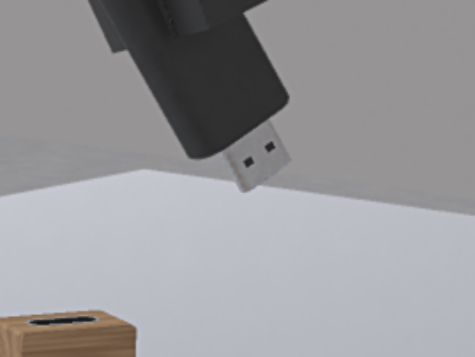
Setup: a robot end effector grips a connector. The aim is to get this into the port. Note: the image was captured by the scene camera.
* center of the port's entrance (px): (63, 321)
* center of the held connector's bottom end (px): (266, 177)
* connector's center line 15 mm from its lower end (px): (211, 76)
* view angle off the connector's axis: 77.5°
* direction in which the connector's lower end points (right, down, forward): [0.51, 0.83, 0.24]
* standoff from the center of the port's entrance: 13.0 mm
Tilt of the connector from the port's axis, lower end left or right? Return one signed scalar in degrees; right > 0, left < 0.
31.8
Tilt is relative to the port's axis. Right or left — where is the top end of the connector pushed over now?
It is pushed over to the left.
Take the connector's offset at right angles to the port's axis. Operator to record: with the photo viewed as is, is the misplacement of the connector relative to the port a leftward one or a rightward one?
Rightward
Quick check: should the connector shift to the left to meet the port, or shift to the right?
It should shift to the left.
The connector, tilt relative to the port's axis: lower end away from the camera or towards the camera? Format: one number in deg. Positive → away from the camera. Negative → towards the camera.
4.2
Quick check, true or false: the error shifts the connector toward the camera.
False
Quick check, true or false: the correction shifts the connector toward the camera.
True
